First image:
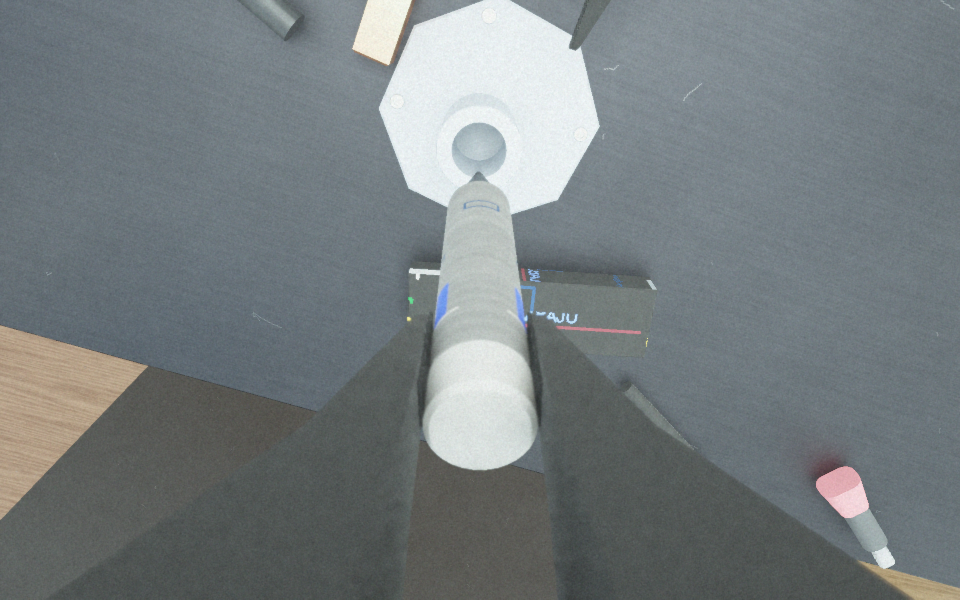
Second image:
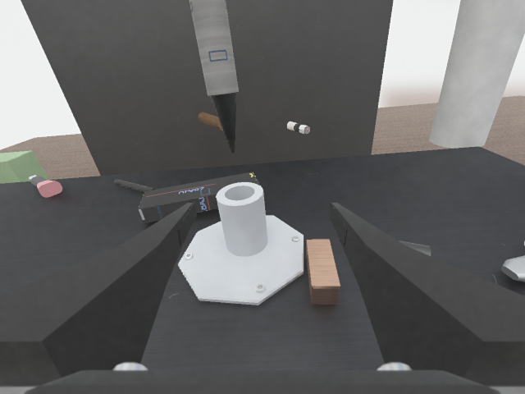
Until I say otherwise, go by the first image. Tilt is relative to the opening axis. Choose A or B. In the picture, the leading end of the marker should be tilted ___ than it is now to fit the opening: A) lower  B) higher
A
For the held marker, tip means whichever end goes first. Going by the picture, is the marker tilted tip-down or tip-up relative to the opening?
tip-up
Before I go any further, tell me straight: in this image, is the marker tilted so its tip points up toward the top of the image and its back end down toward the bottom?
Yes
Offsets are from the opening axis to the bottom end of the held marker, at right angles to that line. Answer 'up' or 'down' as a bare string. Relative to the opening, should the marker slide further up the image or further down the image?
up
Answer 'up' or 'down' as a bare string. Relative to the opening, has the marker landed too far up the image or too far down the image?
down
